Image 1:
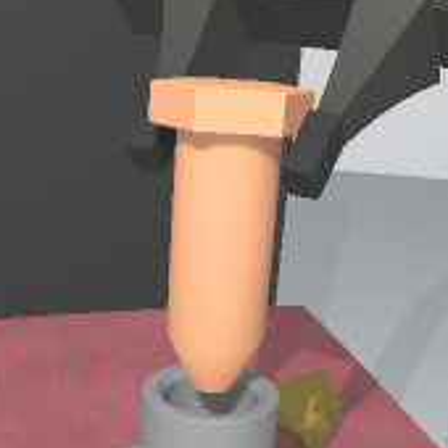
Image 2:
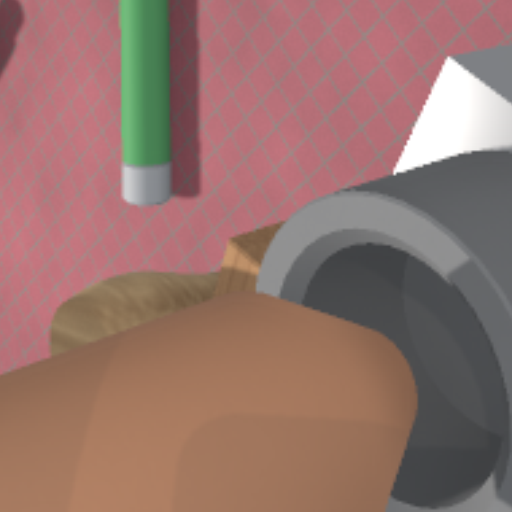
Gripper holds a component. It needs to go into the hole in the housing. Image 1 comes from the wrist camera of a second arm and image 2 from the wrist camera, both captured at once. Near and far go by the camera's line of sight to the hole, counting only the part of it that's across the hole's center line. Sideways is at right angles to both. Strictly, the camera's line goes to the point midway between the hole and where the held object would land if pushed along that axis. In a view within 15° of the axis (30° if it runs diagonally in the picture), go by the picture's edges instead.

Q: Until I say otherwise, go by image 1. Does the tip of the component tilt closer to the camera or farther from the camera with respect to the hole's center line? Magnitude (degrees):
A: closer, 1 degree
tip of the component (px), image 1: (211, 384)
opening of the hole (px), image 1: (211, 389)
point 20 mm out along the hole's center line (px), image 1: (215, 325)
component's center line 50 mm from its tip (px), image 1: (223, 215)
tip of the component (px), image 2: (373, 382)
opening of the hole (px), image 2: (381, 378)
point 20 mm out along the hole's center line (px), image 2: (253, 442)
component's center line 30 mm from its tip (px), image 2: (165, 487)
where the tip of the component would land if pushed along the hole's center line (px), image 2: (382, 378)
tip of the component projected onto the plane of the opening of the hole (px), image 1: (211, 389)
